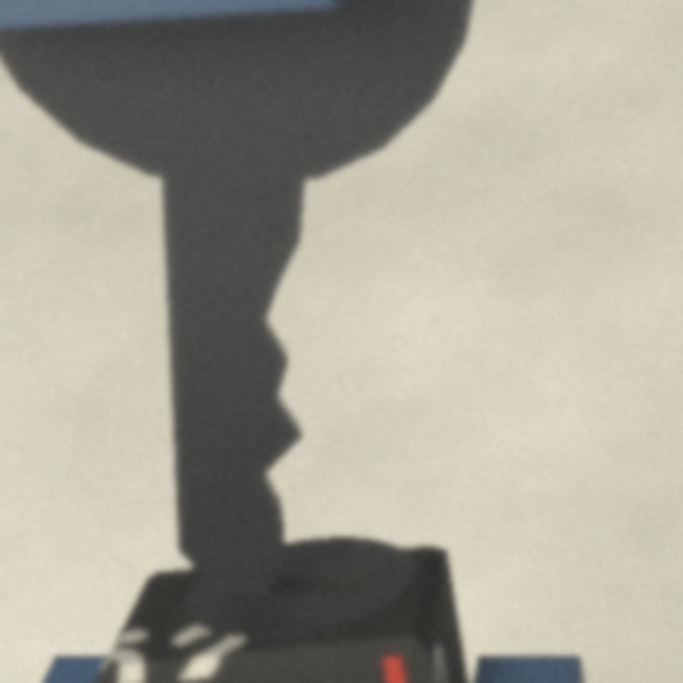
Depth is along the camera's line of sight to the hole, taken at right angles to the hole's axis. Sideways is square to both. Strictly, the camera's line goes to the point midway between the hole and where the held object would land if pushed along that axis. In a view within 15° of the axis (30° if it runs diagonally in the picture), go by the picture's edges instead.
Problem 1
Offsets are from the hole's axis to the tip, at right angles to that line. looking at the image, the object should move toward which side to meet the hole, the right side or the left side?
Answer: the right side
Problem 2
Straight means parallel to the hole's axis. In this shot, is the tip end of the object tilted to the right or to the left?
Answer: It's tilted to the left.
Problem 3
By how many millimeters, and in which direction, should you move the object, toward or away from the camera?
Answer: 1 mm away from the camera
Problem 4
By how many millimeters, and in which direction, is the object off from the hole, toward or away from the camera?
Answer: 1 mm toward the camera
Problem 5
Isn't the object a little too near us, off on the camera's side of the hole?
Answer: Yes
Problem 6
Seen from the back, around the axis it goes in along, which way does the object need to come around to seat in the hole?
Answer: Clockwise
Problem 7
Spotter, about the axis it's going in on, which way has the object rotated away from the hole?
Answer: Counterclockwise
